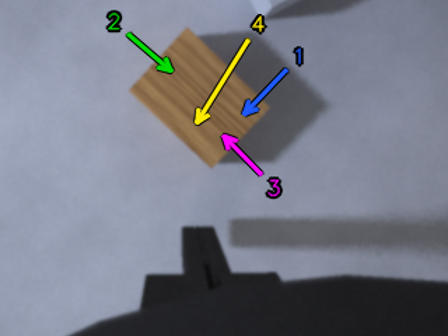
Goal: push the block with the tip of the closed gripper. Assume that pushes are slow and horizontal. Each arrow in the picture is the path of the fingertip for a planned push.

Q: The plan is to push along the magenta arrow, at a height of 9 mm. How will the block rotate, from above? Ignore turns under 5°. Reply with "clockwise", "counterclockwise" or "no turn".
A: no turn
